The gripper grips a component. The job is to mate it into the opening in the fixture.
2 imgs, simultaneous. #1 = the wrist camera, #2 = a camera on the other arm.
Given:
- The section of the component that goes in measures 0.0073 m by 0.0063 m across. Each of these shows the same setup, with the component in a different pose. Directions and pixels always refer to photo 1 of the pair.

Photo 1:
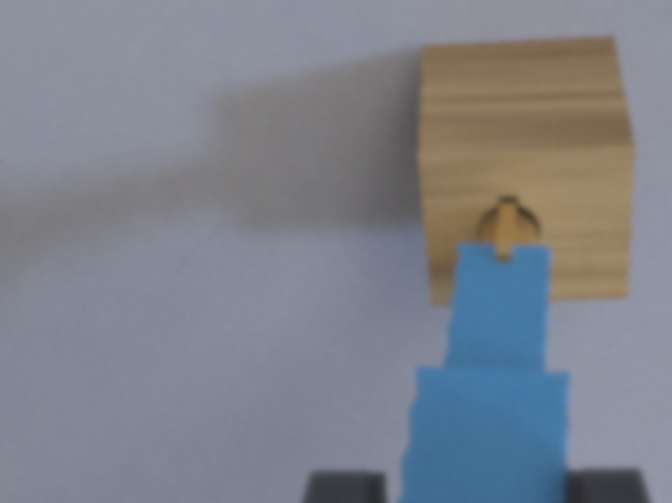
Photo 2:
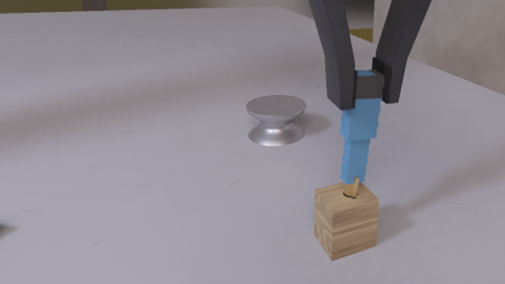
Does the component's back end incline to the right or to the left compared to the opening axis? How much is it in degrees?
left, 4.5°
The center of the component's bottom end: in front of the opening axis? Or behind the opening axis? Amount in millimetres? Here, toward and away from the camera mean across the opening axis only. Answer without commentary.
behind, 0.1 mm
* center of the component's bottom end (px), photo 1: [507, 234]
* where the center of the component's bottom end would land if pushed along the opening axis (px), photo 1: [507, 232]
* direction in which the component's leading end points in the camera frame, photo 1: [0.08, -0.67, 0.74]

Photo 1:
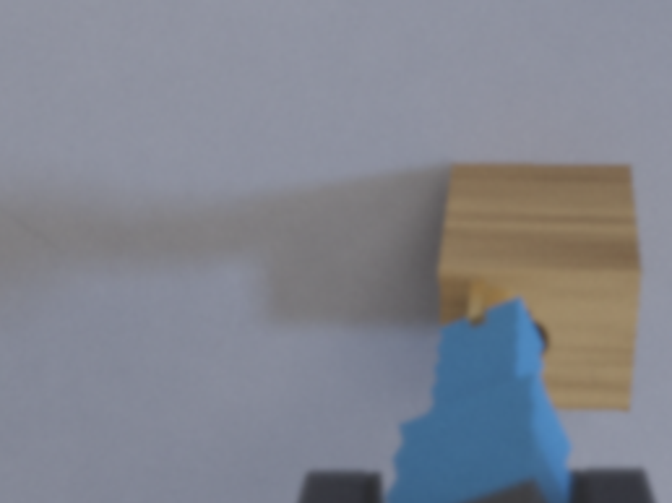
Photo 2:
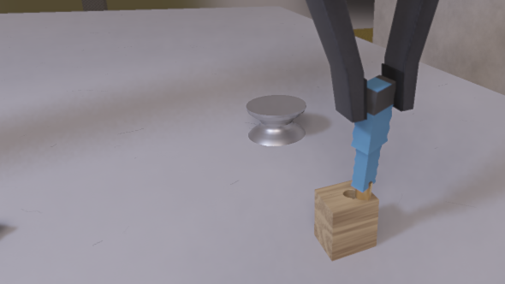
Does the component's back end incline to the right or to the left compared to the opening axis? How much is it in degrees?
right, 0.2°
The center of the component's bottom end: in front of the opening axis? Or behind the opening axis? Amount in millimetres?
in front, 4.6 mm
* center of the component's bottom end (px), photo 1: [493, 311]
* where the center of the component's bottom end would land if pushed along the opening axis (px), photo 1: [493, 307]
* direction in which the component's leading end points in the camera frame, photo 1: [0.05, -0.49, 0.87]

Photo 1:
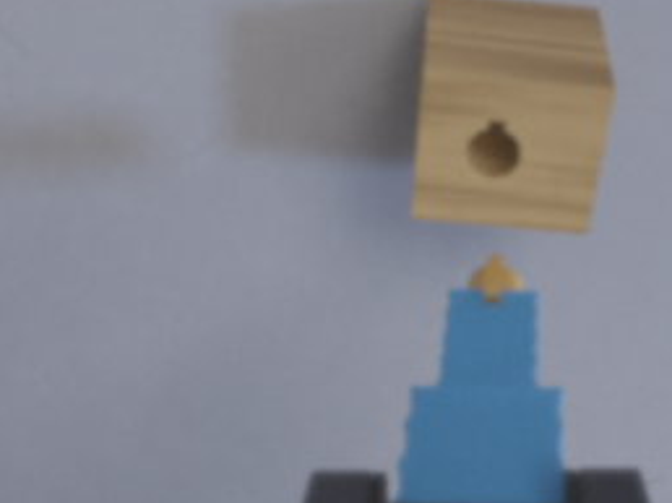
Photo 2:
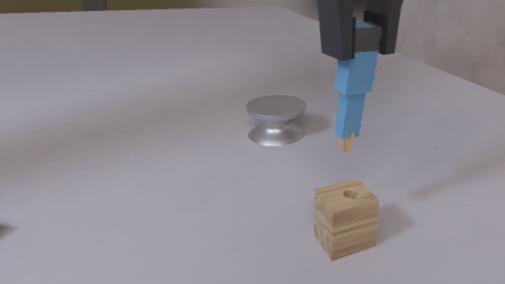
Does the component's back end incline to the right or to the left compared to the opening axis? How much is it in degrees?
left, 2.6°
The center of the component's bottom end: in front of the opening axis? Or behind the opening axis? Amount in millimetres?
behind, 6.0 mm
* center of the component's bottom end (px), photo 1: [494, 287]
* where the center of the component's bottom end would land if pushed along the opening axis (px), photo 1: [491, 198]
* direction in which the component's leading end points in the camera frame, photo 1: [0.06, -0.54, 0.84]

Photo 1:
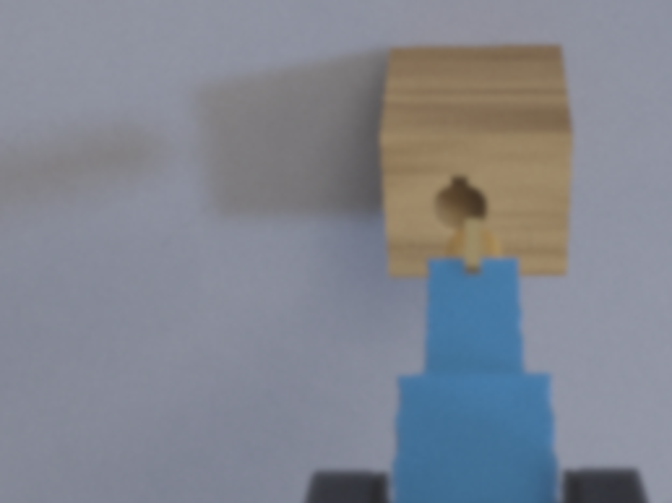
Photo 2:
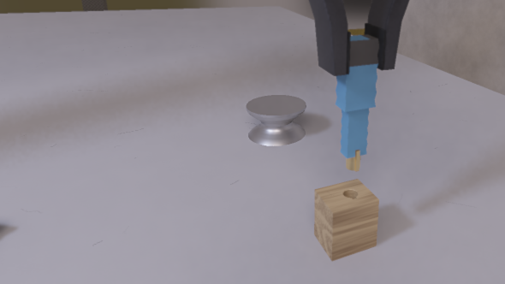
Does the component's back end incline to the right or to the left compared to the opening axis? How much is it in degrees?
right, 0.2°
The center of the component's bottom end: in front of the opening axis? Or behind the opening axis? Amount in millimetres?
in front, 4.2 mm
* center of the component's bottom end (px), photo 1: [472, 250]
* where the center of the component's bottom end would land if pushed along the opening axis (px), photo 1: [472, 178]
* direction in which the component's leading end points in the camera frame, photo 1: [0.01, -0.63, 0.78]

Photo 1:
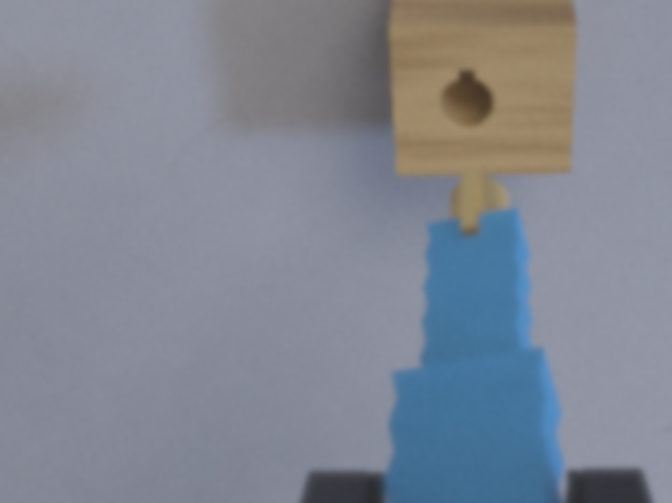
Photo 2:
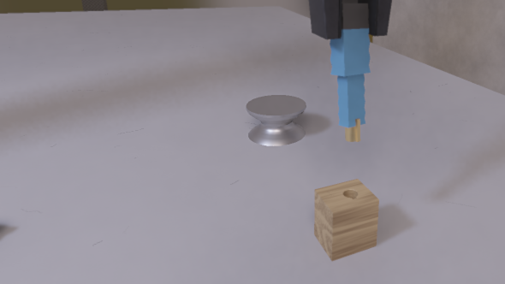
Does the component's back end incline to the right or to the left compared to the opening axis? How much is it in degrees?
left, 0.9°
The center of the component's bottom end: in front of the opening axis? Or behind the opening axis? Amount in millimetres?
in front, 2.5 mm
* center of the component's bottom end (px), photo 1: [479, 198]
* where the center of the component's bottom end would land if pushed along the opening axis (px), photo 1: [477, 84]
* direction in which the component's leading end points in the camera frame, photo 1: [0.02, -0.74, 0.67]

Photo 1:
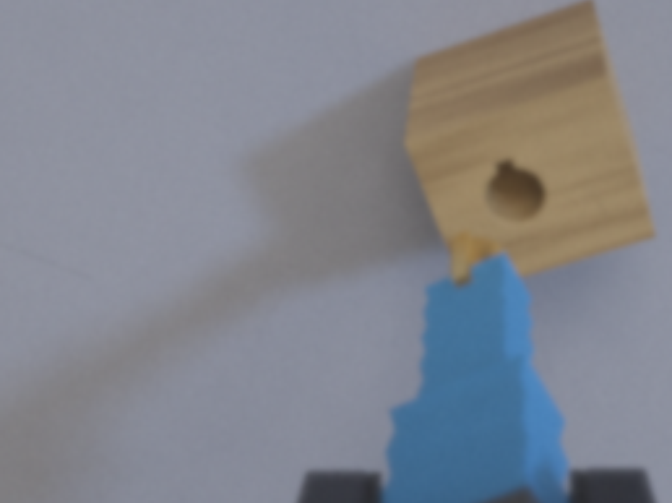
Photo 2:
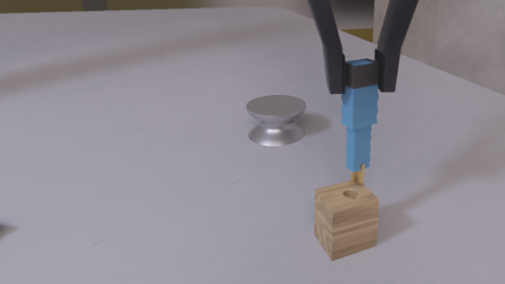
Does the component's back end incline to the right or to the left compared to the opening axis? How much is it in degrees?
right, 0.3°
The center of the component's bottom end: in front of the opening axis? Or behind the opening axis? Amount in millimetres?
behind, 6.3 mm
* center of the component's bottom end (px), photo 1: [478, 260]
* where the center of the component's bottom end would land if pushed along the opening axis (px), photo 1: [478, 247]
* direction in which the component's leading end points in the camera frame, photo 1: [0.02, -0.61, 0.79]
